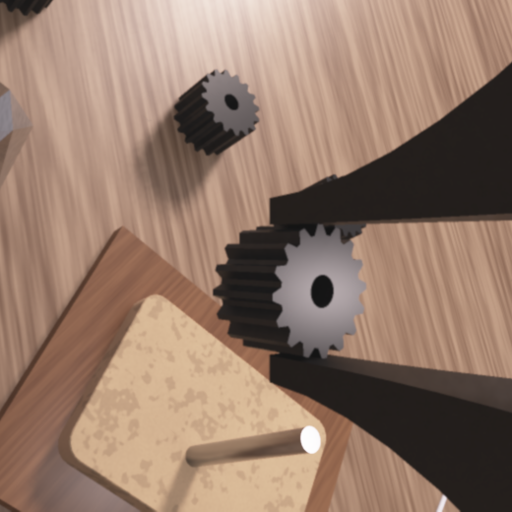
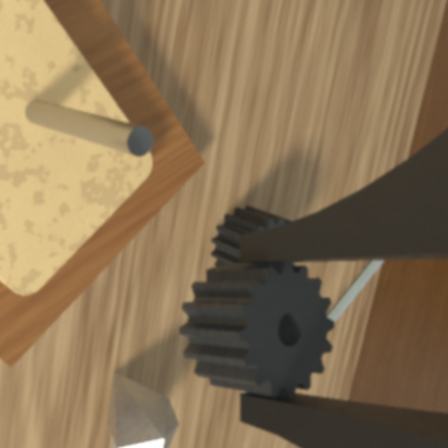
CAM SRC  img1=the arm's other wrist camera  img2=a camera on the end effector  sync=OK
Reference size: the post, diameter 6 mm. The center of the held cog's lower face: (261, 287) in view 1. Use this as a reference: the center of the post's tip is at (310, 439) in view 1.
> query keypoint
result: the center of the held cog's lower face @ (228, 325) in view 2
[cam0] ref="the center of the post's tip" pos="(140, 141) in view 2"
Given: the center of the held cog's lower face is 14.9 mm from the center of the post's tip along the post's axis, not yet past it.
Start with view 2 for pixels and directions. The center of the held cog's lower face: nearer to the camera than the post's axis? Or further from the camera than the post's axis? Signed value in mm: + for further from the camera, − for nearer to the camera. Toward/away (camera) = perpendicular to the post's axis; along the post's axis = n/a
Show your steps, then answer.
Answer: View 2: leading end at (228, 325), post at (140, 141)
View 1: leading end at (261, 287), post at (310, 439)
Let g be the gap along the axis, d the offset away from view 2's camera, and s the offset downward in view 2
s ≈ 27.0 mm
In view 2 it looks 27.2 mm out along the axis: 0.55 g + 0.82 d - 0.15 s = 27.2
In view 1 it looks -5.3 mm out along the axis: 0.7 g - 0.7 d + 0.15 s = -5.3
Solving: g = 14.8 mm, d = 28.2 mm
Final answer: 28.2
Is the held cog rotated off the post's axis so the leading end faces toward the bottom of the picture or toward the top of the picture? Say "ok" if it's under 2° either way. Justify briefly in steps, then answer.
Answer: Leading end at (228, 325)
10 mm back along its center line: (261, 327)
If it were straight, that would be at (259, 342)
The difference has a component of 14.7 px toward the top of the picture
At about 5.03 px/mm, that's 14.7 / 5.03 = 2.9 mm
Its rear end leans asin(2.9 / 10) = 17° that way, so its leading end points toward the bottom of the picture
Final answer: Down
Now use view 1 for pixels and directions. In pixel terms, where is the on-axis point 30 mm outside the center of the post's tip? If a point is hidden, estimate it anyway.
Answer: (412, 424)
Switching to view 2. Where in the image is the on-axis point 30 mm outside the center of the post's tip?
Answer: (236, 169)
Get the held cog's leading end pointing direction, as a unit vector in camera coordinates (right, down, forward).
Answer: [-0.64, 0.00, 0.77]
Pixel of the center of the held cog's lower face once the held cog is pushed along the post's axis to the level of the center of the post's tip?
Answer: (186, 302)
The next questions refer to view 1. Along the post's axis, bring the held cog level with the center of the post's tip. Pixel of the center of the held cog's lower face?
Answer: (219, 304)
